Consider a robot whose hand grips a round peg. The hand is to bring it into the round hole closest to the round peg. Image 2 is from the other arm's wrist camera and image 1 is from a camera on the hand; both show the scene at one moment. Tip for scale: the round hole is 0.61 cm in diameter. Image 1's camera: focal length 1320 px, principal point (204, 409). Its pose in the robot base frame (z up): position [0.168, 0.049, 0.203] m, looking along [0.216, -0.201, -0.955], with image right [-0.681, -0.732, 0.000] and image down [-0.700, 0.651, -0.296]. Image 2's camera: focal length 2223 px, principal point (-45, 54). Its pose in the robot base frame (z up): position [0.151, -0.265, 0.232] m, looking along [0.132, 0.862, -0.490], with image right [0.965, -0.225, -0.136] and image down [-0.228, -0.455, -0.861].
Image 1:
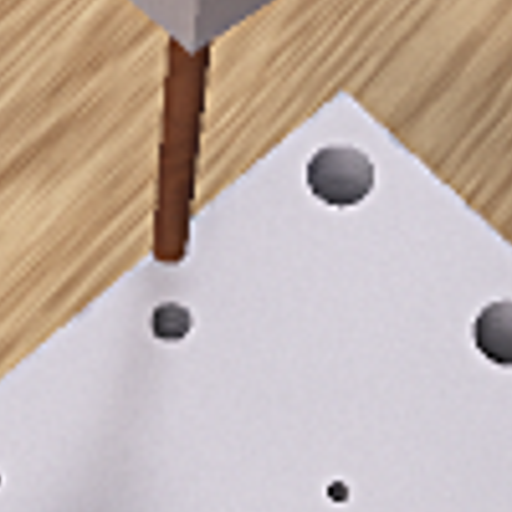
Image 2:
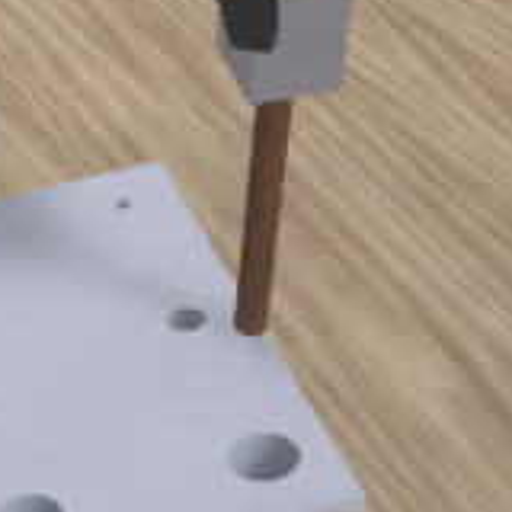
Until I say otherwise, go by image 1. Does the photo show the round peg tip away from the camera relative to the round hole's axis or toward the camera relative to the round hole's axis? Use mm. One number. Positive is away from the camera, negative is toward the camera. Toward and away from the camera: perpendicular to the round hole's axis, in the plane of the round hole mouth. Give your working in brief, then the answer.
Image 1: bottom at (169, 249), round hole at (171, 321)
Image 2: bottom at (250, 324), round hole at (186, 319)
Let g be the gap along the axis, d the offset away from image 1's camera, and s the offset to the right in image 1
s ≈ 0.4 mm
In image 1 it looks 10.6 mm out along the axis: 0.36 g + 0.93 d = 10.6
In image 2 it looks -1.6 mm out along the axis: 0.8 g - 0.25 d - 0.55 s = -1.6
Solving: g = 1.6 mm, d = 10.8 mm
Final answer: 10.8

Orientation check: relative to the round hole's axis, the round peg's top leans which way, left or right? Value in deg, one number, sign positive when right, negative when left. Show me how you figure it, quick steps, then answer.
Bottom at (169, 249)
30 mm back along its center line: (182, 113)
If it were straight, that would be at (163, 151)
The difference has a component of 22.0 px right
At about 7.92 px/mm, that's 22.0 / 7.92 = 2.8 mm
Its top leans asin(2.8 / 30) = 5° that way, so its bottom points left
Final answer: 5

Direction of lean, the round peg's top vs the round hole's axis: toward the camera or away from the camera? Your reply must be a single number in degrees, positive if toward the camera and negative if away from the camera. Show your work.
If it were straight, the round peg would be seen about 24° from end-on
It's seen about 35° from end-on
Its top leans 35 - 24 = 11° away from the camera, so its bottom points toward the camera
Final answer: -11
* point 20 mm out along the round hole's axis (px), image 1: (167, 267)
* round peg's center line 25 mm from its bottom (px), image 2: (263, 203)
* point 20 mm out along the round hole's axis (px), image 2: (174, 213)
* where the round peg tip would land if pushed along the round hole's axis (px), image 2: (251, 332)
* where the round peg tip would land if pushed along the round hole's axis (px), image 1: (169, 254)
